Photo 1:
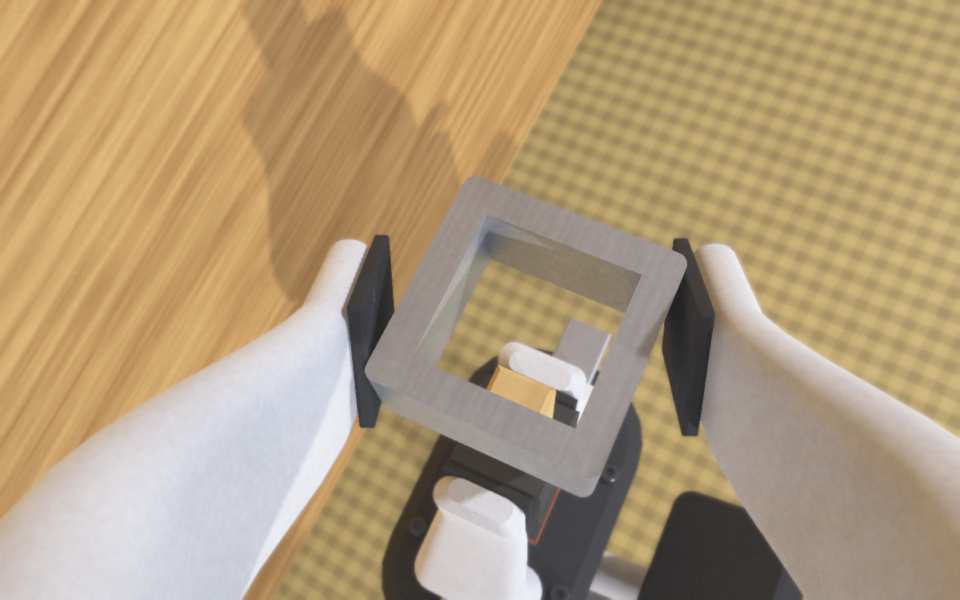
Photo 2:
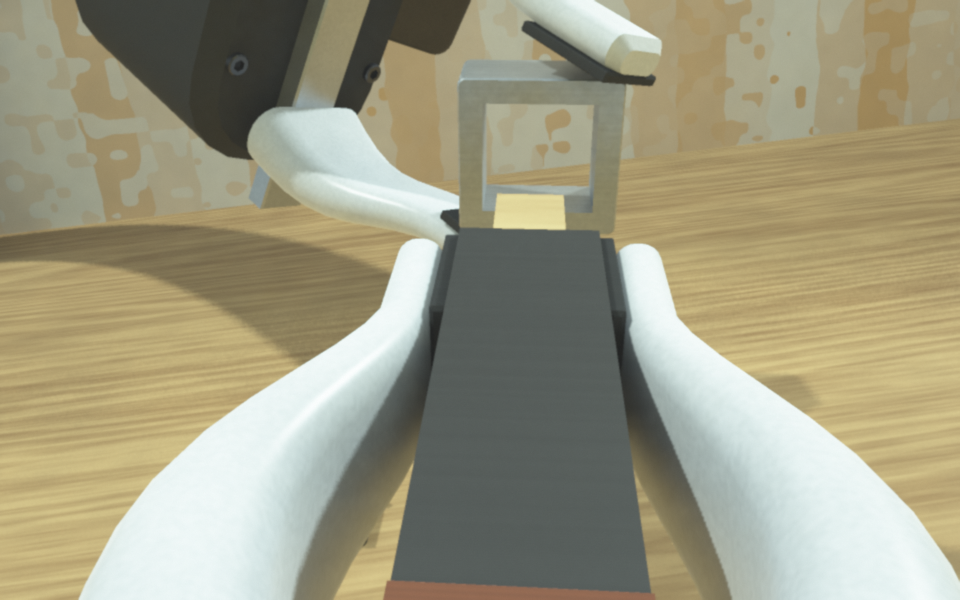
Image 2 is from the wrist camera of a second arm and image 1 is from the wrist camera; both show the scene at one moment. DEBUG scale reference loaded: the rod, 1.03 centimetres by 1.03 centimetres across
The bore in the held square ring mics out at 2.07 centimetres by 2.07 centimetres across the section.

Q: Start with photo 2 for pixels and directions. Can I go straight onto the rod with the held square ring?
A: Yes. It's lined up and straight, so push it straight on.
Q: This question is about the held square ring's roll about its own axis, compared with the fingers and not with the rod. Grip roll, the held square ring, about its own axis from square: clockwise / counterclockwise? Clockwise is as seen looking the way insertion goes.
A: Clockwise
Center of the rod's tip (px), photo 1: (513, 403)
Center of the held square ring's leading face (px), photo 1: (527, 351)
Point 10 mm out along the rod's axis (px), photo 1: (513, 386)
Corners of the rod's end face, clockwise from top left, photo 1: (500, 369), (549, 390), (527, 439), (477, 417)
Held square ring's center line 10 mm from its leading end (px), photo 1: (528, 325)
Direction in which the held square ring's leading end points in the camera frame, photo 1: [0.05, 0.38, 0.92]
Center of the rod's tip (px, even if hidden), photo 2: (529, 222)
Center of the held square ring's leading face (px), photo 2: (538, 159)
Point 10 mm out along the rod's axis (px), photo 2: (530, 198)
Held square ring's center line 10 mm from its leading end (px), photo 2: (539, 142)
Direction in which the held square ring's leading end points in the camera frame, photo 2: [-0.07, 0.49, -0.87]
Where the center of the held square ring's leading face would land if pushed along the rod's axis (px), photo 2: (538, 213)
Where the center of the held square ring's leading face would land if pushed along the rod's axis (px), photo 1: (526, 400)
